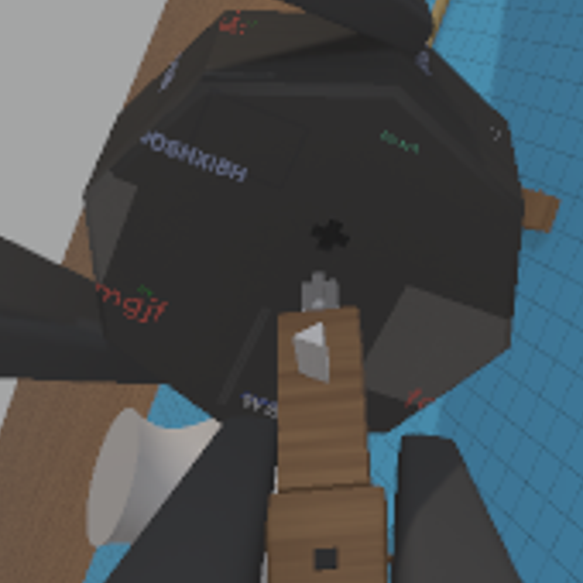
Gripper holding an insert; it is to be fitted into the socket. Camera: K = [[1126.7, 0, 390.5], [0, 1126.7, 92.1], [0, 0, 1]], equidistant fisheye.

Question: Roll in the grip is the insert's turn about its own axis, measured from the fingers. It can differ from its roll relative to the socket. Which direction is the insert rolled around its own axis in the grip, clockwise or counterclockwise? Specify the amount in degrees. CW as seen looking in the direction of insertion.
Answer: Can't tell exactly from this view: somewhere between 13 degrees clockwise and 16 degrees counterclockwise. A closer look or another angle would help.
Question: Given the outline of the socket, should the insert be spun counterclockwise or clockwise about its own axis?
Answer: clockwise
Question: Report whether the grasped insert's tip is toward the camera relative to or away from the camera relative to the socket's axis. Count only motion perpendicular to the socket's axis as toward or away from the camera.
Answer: away
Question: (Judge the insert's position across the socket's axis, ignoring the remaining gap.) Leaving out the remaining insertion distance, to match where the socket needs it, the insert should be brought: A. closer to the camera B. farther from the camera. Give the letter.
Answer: A
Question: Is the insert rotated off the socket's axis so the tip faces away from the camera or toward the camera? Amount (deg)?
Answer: toward, 7 degrees
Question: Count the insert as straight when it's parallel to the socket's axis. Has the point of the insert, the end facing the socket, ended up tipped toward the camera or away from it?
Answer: Toward the camera
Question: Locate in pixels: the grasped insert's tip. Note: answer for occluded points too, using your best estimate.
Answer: [320, 284]
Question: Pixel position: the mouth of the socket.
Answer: [330, 236]
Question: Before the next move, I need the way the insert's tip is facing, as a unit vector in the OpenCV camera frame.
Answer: [-0.06, -0.56, 0.83]
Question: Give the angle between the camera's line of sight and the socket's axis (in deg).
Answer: 34 degrees
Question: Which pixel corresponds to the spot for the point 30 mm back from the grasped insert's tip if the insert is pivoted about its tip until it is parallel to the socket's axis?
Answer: [303, 494]
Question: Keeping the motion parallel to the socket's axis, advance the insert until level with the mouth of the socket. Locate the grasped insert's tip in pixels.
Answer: [322, 257]
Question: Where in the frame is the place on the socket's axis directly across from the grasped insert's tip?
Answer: [327, 263]
